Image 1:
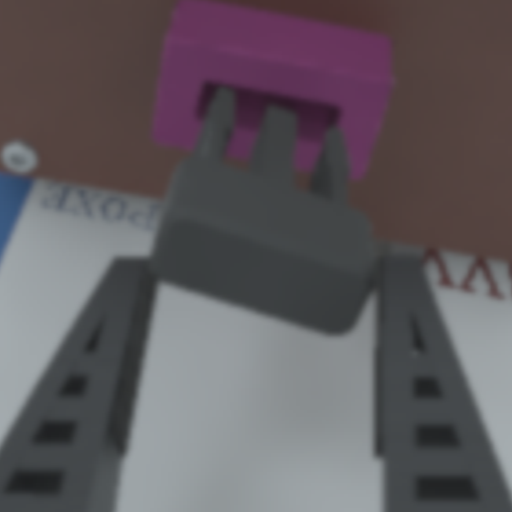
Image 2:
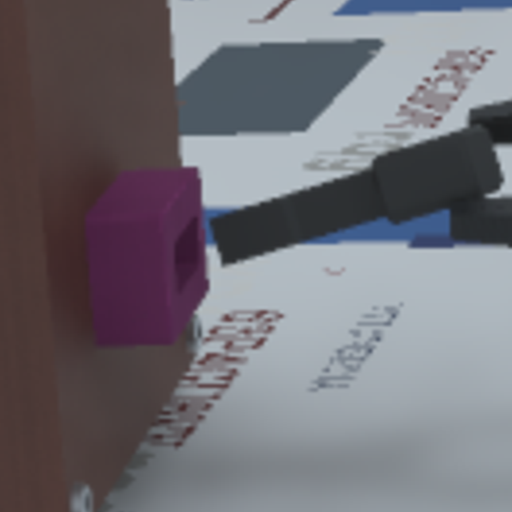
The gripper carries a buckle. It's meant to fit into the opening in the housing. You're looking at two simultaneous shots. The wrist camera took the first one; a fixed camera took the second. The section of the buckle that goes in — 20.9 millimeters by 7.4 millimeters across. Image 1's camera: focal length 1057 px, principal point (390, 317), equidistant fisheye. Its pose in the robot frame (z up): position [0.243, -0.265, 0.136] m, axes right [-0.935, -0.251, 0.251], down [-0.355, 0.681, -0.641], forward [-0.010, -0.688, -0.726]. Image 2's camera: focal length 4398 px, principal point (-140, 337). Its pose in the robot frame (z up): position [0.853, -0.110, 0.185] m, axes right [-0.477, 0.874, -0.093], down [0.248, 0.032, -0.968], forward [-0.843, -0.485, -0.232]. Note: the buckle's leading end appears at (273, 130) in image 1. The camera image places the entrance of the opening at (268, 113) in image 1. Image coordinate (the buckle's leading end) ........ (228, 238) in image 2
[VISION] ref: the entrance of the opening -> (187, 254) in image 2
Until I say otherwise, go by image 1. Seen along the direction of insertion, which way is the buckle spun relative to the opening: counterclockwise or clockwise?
It's spun clockwise.
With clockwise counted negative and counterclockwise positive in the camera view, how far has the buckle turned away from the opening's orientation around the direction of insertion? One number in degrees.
-9°
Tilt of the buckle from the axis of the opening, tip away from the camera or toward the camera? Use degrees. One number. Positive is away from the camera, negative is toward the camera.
15
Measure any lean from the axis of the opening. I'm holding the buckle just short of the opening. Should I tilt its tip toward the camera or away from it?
Toward the camera.
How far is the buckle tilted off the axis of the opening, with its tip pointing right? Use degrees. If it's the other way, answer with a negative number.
-1
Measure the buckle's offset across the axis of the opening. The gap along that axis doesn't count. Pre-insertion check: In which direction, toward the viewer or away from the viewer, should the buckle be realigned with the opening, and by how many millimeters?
Away from the viewer, 2 mm
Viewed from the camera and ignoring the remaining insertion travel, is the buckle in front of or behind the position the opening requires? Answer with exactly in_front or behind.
in_front
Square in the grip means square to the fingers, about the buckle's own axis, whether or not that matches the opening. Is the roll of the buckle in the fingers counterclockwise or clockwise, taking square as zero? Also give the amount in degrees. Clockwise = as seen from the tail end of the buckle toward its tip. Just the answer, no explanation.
clockwise, 23 degrees
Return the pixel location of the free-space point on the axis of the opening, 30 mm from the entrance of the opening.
(248, 256)
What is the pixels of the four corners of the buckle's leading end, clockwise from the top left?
(220, 86), (344, 130), (325, 173), (203, 131)
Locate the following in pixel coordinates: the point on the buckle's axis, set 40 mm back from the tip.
(261, 277)
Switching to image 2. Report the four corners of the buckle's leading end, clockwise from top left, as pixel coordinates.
(207, 219), (234, 210), (248, 257), (222, 267)
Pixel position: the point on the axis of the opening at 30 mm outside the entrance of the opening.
(386, 246)
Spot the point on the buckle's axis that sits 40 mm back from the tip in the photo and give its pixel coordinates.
(482, 159)
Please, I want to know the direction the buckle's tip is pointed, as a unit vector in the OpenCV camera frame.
[-0.91, 0.28, 0.30]
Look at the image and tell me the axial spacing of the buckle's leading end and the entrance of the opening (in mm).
6 mm
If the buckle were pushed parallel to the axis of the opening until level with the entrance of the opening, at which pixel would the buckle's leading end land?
(187, 240)
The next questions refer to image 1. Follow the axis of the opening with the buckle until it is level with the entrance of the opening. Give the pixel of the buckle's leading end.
(277, 104)
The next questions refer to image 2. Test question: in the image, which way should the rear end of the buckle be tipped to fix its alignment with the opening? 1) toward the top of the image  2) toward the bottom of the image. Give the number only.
2
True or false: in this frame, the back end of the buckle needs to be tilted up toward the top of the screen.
False
